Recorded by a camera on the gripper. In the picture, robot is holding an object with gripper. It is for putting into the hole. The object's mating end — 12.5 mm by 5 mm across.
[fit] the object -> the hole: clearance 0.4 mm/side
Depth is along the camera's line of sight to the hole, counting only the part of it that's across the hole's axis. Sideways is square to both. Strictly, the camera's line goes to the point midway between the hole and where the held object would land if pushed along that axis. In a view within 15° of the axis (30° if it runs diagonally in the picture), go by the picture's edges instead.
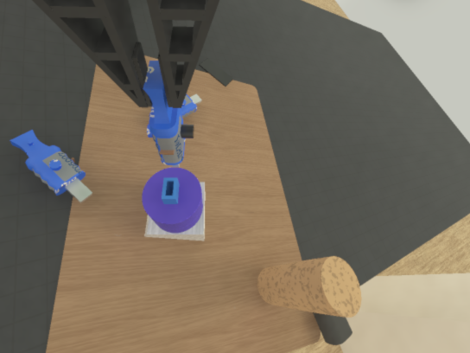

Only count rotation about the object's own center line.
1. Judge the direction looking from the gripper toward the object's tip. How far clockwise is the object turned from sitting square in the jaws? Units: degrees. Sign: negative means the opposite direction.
+1

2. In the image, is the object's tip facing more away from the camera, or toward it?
away

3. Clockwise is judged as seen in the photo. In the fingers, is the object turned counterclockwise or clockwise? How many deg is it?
1° clockwise

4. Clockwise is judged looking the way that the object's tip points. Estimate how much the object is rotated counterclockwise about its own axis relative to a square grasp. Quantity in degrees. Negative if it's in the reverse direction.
-1
